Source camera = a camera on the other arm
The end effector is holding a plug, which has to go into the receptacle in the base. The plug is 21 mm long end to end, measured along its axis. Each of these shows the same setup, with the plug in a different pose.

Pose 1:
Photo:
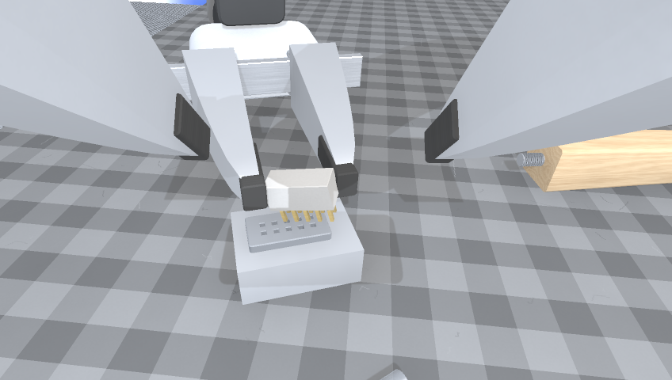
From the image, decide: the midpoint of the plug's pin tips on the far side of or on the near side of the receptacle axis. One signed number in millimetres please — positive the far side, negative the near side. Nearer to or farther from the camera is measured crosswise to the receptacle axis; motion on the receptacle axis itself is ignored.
2
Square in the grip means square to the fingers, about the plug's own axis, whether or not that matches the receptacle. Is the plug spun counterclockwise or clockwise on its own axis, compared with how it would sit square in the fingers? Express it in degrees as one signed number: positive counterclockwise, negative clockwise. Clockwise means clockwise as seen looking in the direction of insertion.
-27.3
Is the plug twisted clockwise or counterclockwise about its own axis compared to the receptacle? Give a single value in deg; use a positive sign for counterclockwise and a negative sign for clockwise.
-27.2
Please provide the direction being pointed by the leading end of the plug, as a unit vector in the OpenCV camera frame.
[0.20, 0.75, 0.63]

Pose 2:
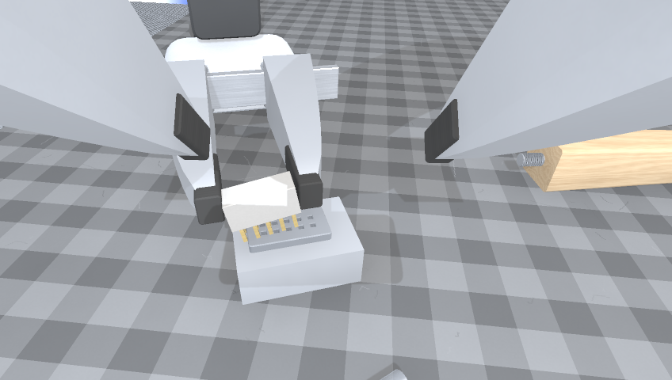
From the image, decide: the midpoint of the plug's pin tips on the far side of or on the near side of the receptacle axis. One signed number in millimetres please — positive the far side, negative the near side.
-5
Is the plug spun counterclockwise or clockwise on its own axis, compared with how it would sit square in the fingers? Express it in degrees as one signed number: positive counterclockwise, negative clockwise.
0.0
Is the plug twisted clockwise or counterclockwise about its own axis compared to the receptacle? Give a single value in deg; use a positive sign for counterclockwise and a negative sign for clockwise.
0.0
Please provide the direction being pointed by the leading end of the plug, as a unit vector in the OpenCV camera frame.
[0.13, 0.77, 0.62]

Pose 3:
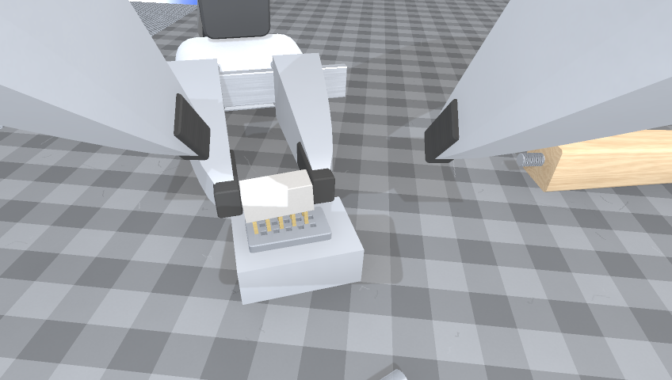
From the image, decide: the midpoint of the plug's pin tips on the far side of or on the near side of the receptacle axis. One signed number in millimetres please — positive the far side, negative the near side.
-1
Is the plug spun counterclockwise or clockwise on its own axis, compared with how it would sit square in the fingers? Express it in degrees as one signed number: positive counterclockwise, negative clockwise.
0.0
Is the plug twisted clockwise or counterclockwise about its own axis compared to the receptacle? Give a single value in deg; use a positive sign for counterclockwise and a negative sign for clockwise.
0.0
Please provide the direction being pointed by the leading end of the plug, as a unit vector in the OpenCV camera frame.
[0.02, 0.79, 0.61]

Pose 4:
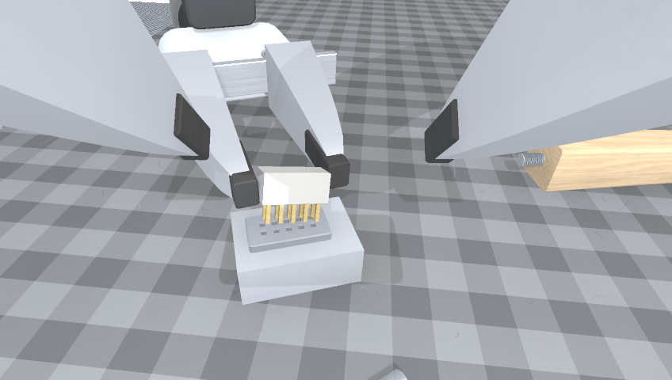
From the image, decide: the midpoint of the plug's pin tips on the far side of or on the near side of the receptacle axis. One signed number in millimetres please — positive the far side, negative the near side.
-3
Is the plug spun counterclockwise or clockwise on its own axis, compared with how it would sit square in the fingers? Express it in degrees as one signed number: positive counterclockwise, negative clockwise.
2.0
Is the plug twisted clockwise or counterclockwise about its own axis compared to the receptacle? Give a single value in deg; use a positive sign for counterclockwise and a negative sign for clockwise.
6.1
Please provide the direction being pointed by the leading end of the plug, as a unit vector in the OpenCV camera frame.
[-0.10, 0.96, 0.26]

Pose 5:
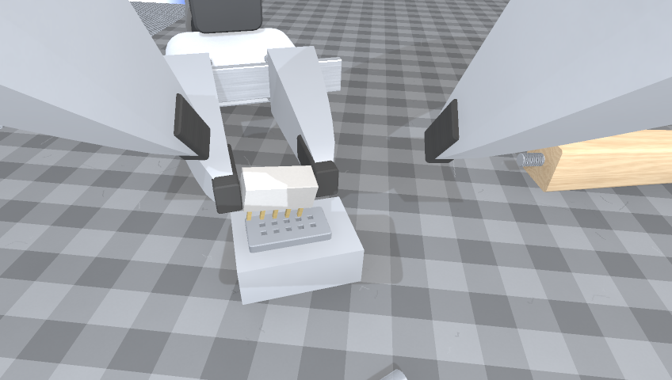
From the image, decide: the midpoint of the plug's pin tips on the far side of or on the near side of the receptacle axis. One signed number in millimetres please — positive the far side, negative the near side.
0
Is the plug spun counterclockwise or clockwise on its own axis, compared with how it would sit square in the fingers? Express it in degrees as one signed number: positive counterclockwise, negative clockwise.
-1.0
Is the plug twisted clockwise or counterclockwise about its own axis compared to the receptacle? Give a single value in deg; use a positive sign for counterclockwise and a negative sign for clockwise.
2.1
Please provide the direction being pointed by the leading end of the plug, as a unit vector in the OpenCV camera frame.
[-0.24, 0.66, 0.71]

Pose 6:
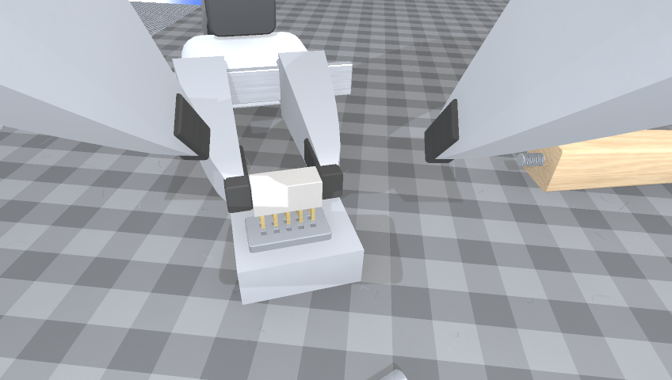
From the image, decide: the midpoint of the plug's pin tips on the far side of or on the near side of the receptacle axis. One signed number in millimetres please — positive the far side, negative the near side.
0
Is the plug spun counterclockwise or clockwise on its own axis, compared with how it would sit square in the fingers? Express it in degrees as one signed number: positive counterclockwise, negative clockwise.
0.0
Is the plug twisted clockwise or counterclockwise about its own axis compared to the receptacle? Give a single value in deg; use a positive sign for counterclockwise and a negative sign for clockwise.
0.0
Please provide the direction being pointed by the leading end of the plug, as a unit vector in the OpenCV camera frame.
[-0.03, 0.80, 0.60]
